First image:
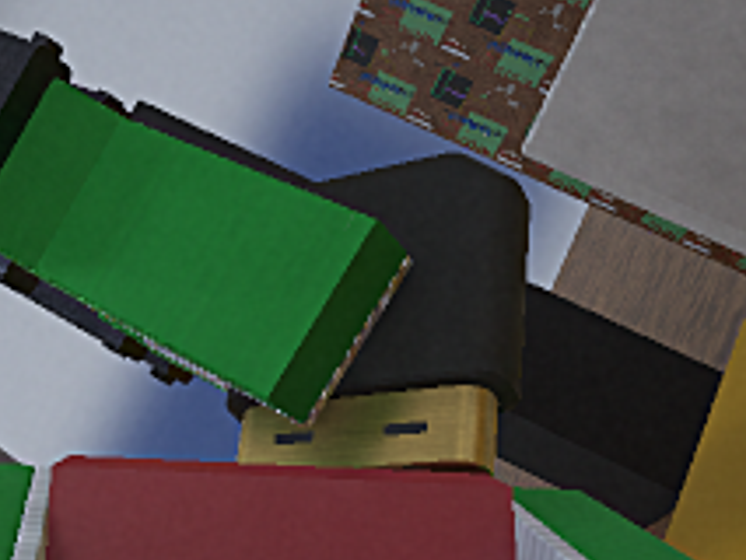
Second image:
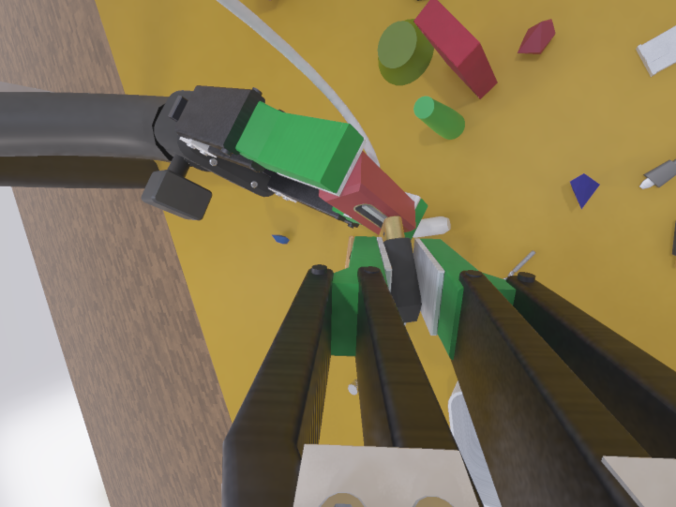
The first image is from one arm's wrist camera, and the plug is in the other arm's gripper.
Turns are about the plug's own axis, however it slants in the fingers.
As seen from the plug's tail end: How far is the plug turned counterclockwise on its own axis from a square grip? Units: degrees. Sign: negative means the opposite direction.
0
